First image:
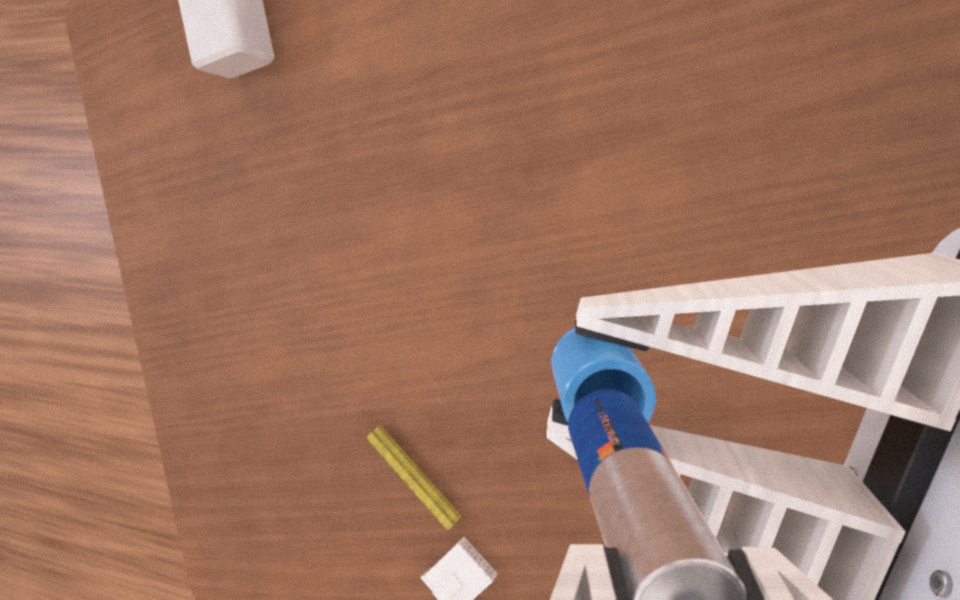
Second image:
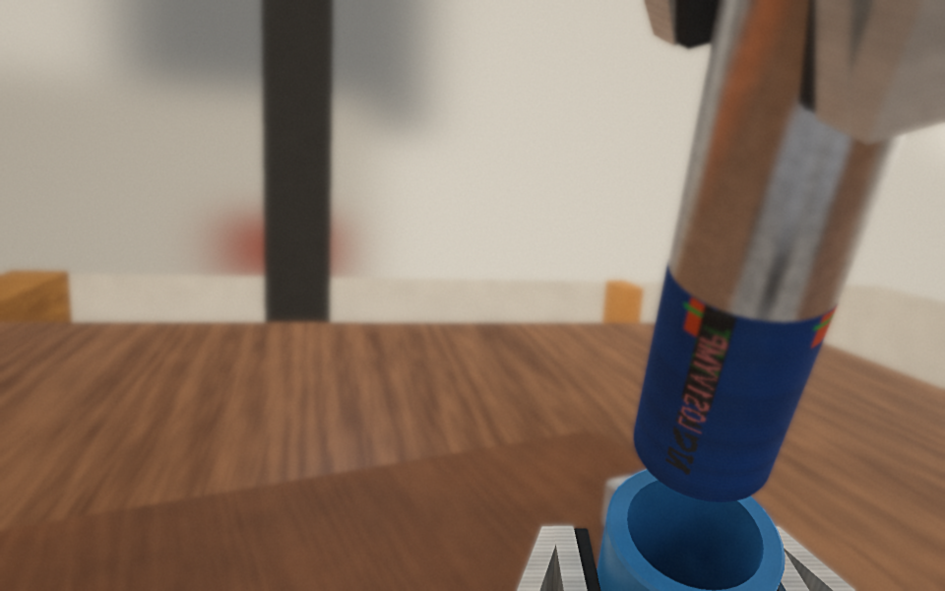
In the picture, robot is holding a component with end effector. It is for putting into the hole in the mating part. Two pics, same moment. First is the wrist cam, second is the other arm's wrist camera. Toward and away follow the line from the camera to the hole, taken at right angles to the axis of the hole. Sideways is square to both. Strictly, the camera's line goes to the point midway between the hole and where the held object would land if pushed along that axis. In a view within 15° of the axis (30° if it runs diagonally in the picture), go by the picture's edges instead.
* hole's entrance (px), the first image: (609, 402)
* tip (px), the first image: (604, 422)
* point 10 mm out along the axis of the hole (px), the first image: (618, 423)
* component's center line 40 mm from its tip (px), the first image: (665, 557)
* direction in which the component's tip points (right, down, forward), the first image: [-0.02, -0.27, 0.96]
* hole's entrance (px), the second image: (693, 529)
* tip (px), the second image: (700, 448)
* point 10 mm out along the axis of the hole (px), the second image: (712, 468)
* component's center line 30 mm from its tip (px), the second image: (773, 197)
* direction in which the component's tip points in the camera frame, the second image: [0.01, 0.81, 0.58]
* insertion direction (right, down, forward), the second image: [0.00, 0.83, 0.56]
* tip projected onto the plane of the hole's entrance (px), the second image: (683, 509)
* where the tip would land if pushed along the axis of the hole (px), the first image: (596, 401)
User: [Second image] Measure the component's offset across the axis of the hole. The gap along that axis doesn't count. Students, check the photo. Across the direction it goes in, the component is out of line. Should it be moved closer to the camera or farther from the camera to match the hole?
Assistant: Closer
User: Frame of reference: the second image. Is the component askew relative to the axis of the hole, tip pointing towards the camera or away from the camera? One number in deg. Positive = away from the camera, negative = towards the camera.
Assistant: 2
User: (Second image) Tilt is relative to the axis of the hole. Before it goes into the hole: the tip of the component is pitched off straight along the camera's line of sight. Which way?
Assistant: Away from the lens
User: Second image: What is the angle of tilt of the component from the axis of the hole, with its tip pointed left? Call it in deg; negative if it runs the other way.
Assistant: 1
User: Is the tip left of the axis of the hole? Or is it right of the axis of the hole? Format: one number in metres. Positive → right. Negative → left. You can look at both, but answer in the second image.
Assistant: -0.0017
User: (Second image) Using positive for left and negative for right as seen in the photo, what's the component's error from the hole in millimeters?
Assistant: +1.7 mm
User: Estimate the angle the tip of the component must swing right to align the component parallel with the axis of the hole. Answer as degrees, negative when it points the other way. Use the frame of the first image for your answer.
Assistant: 1
